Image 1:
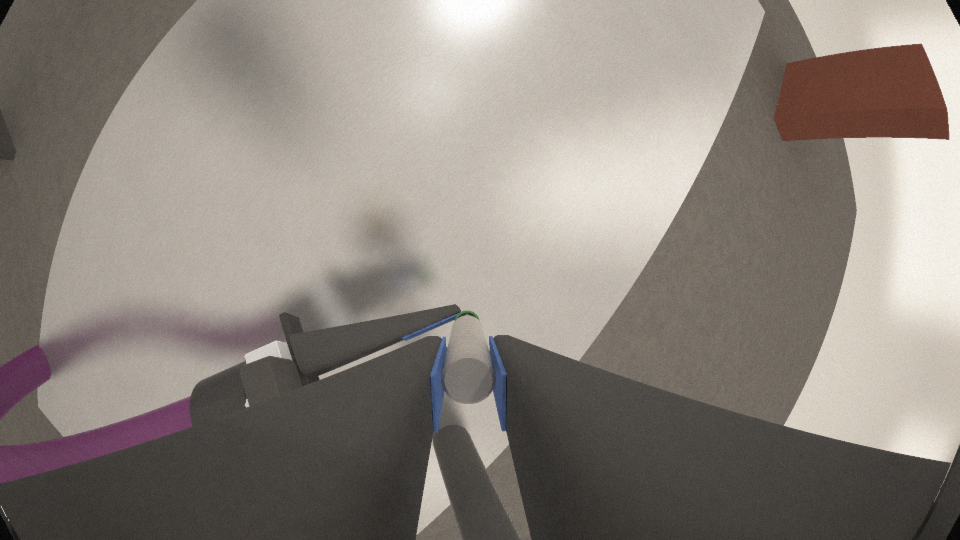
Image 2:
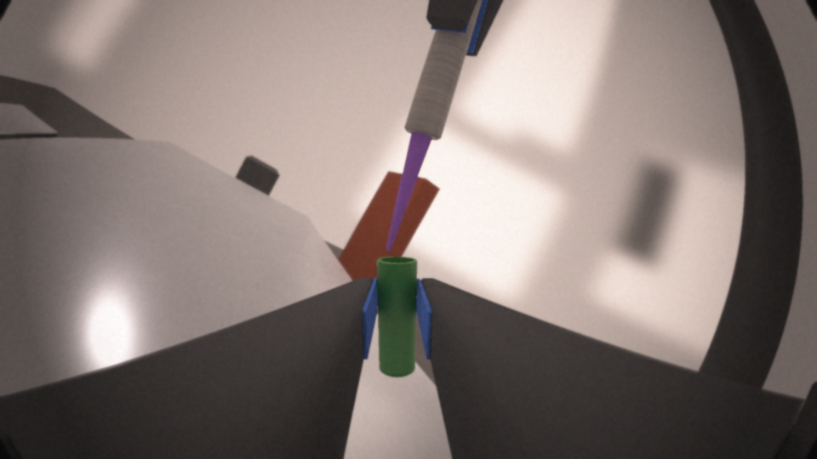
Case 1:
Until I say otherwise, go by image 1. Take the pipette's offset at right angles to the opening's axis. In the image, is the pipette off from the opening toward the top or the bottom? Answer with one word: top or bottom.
top

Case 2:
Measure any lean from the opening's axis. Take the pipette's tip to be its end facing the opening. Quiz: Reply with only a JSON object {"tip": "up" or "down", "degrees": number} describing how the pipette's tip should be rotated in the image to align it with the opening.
{"tip": "down", "degrees": 17}

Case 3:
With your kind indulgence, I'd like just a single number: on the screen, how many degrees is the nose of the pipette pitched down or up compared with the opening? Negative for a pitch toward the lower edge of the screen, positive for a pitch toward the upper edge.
+17°

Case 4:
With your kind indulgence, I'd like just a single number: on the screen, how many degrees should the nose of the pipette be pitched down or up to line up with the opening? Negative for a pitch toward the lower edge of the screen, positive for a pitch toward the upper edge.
-17°
